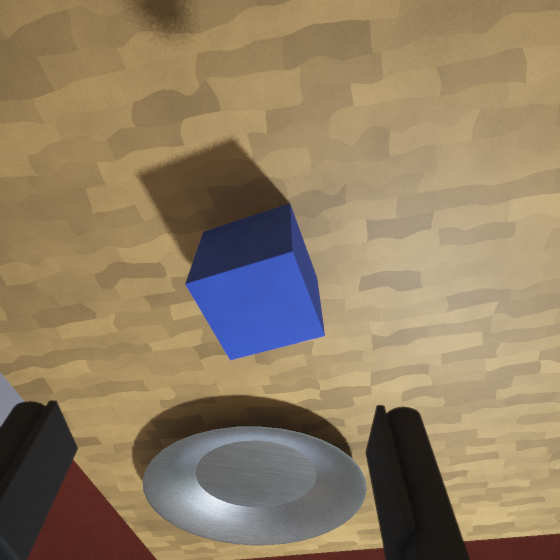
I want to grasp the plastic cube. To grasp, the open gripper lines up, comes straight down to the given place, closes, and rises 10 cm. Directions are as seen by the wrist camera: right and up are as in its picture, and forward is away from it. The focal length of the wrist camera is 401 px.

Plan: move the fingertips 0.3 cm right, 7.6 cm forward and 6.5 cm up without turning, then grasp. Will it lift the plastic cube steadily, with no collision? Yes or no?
No

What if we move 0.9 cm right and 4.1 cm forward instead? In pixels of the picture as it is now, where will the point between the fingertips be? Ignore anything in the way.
(262, 383)
